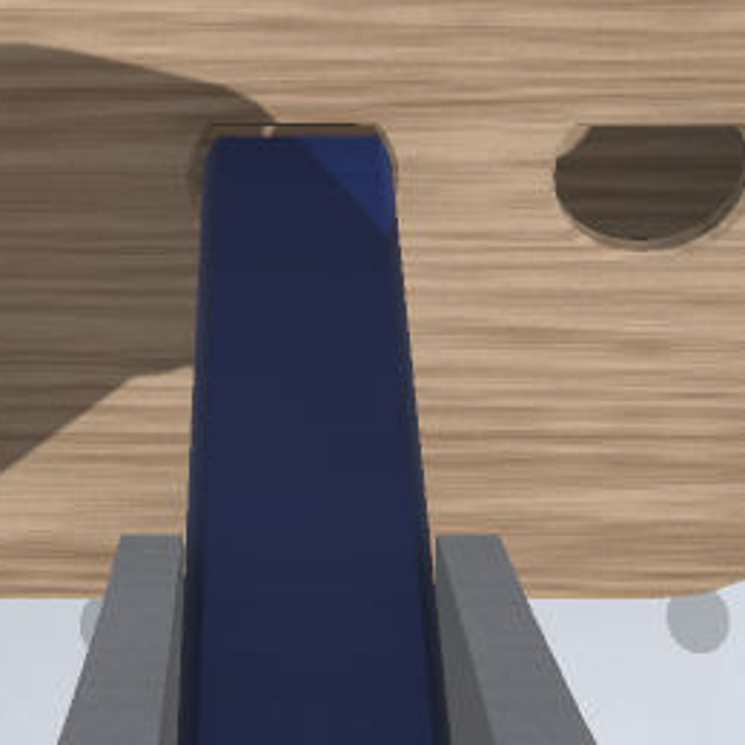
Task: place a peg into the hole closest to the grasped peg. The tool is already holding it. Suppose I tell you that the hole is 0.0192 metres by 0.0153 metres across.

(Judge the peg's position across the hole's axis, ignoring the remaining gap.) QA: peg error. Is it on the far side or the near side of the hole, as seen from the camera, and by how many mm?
Near side, 2 mm
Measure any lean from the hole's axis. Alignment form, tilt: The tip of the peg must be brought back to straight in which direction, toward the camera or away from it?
The tip must be brought back 4° away from the camera.
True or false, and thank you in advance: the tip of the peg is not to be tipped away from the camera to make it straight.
False
